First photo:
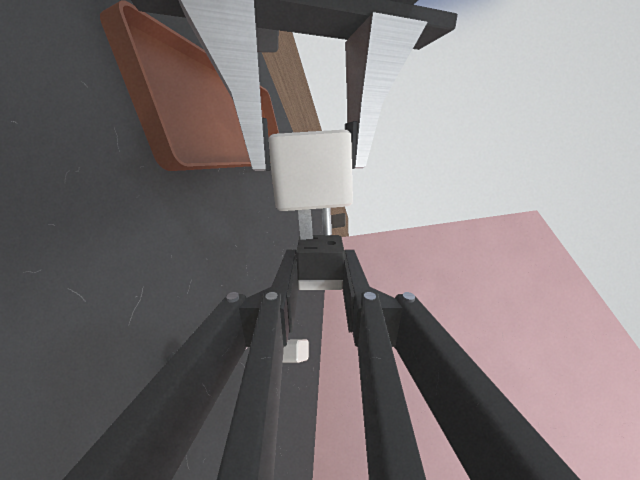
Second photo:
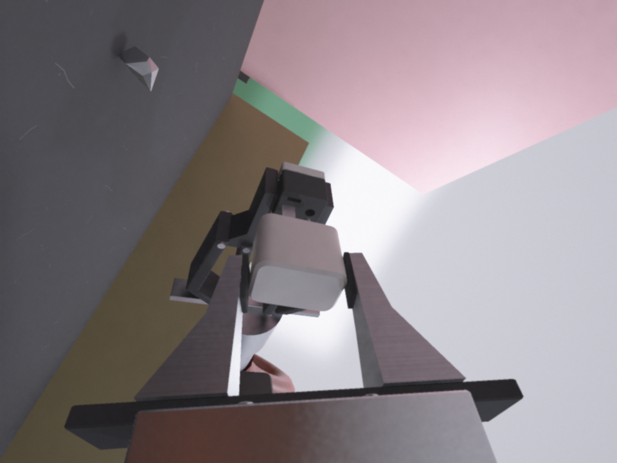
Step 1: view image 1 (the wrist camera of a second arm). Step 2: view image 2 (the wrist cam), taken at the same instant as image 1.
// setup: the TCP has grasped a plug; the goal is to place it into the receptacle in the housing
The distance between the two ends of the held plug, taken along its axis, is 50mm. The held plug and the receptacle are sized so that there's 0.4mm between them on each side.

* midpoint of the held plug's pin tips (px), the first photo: (316, 235)
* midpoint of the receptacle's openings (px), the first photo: (320, 242)
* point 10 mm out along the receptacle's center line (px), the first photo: (320, 225)
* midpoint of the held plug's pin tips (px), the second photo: (295, 218)
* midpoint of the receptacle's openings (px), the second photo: (299, 210)
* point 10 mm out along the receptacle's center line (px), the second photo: (300, 224)
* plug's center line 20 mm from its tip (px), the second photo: (295, 243)
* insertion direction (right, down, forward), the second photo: [-0.06, -0.76, 0.65]
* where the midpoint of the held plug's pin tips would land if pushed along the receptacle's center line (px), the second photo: (294, 211)
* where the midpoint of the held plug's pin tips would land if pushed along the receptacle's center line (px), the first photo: (316, 244)
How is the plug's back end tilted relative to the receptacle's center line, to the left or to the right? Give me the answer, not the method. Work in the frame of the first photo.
left
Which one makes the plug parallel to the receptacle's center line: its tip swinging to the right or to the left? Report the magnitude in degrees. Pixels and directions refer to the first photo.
4 deg left
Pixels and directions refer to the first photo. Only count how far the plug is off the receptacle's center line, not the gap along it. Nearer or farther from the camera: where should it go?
farther
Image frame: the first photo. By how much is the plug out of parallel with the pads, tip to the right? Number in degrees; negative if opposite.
2
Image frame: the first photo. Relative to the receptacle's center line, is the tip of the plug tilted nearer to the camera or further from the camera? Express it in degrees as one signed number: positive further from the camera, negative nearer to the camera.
-10
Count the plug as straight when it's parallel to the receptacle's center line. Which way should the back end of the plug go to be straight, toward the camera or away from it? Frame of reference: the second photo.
Away from the camera, by 10°.
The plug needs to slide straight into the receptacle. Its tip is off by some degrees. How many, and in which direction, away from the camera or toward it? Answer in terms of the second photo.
10 degrees, away from the camera.
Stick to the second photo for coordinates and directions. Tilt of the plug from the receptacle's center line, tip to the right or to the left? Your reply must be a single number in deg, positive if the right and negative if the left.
0
